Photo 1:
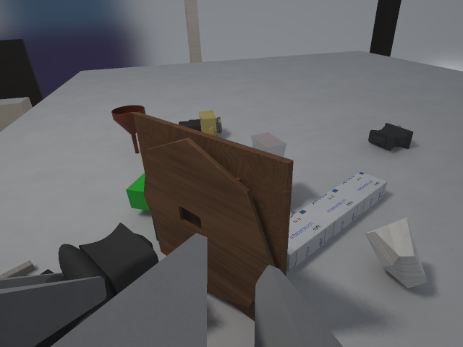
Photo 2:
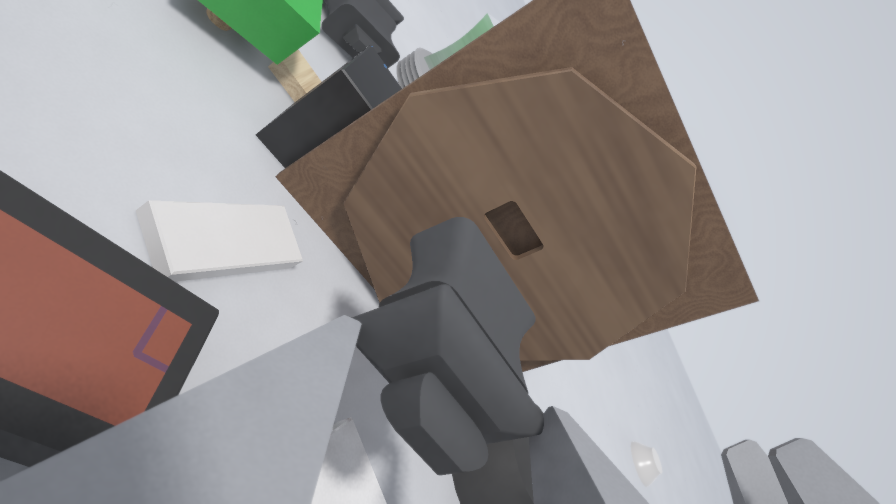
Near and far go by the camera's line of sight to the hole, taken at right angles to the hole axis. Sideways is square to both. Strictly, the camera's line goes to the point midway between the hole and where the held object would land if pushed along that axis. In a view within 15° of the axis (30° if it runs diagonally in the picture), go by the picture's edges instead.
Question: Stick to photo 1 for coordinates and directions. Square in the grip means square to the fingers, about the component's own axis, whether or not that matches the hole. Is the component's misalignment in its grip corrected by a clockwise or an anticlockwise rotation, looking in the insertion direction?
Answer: Anticlockwise
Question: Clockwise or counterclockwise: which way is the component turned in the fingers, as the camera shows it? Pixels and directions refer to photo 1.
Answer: clockwise
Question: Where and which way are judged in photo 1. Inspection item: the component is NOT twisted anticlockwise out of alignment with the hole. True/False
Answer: True
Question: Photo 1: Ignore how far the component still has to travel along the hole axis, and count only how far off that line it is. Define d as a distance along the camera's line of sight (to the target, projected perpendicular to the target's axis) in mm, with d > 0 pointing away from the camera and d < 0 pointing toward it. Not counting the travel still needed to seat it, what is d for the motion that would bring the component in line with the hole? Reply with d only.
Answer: -9.6
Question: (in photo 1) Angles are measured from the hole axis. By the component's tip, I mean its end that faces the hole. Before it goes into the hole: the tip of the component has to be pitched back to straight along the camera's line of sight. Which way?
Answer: Away from the lens
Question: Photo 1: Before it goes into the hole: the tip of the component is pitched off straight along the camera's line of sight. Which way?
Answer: Toward the lens
